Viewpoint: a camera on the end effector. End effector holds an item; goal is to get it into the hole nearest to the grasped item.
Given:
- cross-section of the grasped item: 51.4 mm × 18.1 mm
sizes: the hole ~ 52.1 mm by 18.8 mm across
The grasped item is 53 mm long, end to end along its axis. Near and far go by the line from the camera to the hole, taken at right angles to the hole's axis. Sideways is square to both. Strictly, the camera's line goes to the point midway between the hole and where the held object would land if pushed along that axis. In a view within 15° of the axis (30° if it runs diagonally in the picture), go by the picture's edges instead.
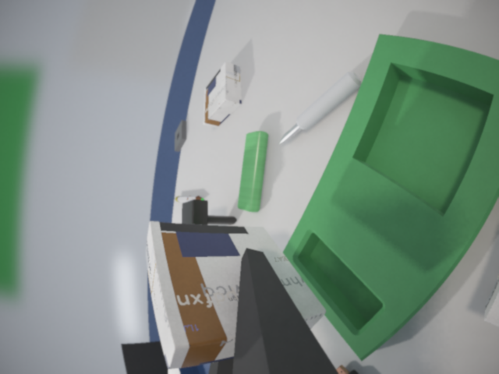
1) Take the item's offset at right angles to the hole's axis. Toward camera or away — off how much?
8.2 mm away from the camera.
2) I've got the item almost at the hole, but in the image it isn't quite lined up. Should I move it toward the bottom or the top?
bottom
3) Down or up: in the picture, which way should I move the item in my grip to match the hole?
down
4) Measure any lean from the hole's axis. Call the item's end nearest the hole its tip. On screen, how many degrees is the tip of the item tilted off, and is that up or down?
2°, down
